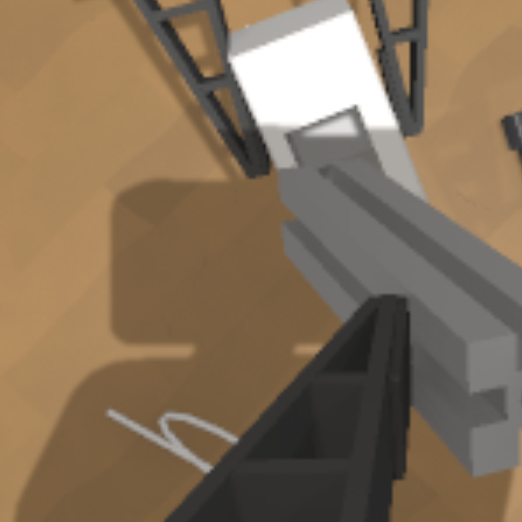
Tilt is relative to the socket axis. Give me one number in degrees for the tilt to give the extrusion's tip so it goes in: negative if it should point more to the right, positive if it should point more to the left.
-12°
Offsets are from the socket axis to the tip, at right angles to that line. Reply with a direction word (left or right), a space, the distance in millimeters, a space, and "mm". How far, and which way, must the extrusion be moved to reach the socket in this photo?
right 5 mm
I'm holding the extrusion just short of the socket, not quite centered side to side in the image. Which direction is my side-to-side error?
Leftward.
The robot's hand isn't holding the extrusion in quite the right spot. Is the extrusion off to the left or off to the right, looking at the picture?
It's off to the left.
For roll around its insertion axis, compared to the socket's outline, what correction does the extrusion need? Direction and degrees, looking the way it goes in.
Counterclockwise 19°
